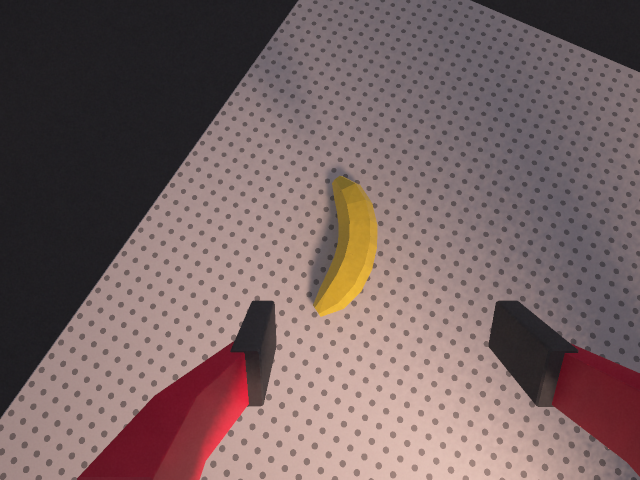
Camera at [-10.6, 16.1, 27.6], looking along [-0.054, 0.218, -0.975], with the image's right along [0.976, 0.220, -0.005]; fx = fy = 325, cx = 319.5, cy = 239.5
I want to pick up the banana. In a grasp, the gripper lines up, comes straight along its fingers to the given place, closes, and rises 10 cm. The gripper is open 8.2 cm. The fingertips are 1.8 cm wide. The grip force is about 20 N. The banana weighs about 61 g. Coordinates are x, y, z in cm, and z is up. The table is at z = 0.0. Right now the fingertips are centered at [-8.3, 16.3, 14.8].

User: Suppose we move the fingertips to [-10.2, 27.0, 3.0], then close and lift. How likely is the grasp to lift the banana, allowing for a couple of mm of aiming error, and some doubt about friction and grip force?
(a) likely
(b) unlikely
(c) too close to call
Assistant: b

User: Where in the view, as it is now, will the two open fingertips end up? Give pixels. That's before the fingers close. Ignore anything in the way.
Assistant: [305, 181] and [406, 181]
